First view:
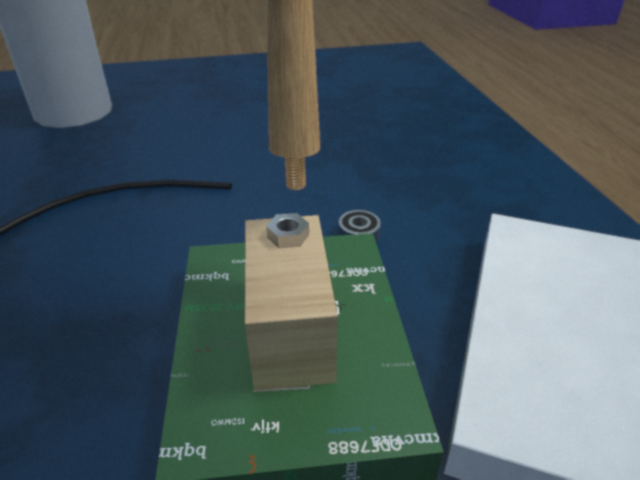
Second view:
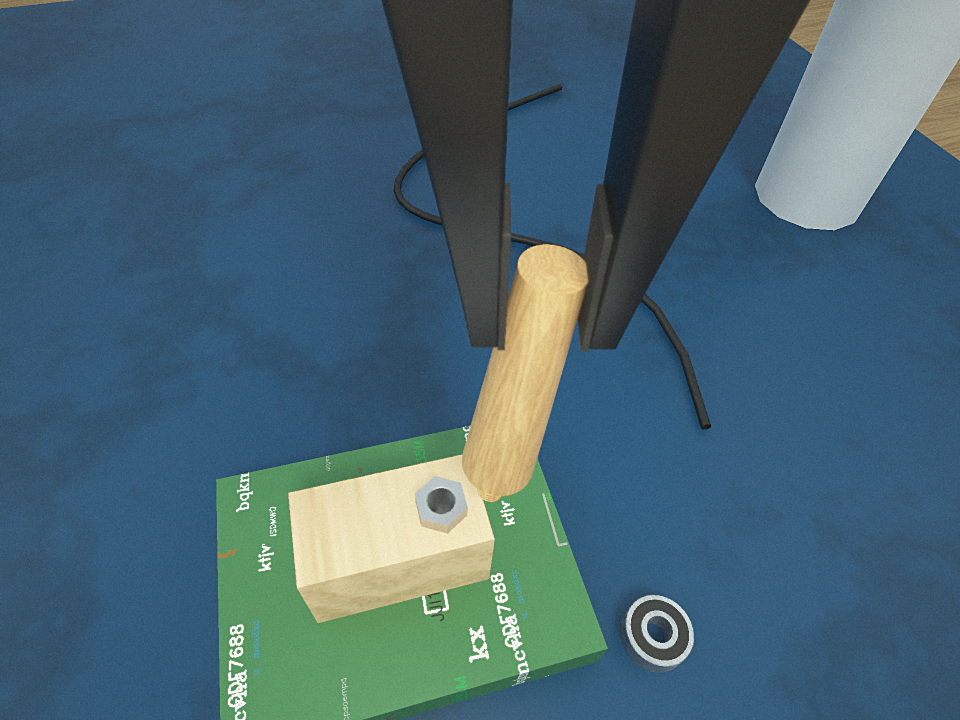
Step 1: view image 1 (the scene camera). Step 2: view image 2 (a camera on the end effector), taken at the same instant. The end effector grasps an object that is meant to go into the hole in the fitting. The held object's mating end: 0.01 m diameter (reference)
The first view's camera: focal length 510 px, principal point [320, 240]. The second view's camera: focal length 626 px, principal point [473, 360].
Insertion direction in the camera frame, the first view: [0.01, 0.79, 0.61]
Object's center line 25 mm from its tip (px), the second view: [499, 455]
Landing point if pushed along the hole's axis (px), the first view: [296, 204]
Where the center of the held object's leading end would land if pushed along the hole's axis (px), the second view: [488, 503]
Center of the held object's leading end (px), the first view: [295, 185]
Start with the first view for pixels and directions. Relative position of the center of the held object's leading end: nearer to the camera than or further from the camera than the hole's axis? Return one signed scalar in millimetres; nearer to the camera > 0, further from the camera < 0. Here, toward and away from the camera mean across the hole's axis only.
-17.3
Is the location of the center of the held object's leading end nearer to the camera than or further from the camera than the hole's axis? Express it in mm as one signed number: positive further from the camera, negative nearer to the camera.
17.3
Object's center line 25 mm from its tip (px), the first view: [294, 138]
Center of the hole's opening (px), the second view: [441, 500]
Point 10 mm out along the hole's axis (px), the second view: [440, 488]
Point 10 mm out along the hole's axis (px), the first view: [286, 207]
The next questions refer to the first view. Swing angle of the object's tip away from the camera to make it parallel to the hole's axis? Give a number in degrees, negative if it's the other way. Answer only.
5
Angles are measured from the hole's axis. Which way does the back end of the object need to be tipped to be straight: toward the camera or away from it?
The back end needs to be tipped toward the camera.
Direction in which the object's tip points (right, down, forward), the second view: [-0.11, 0.62, 0.78]
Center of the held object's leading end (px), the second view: [489, 490]
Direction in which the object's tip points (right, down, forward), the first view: [0.01, 0.84, 0.54]
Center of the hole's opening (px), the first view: [287, 224]
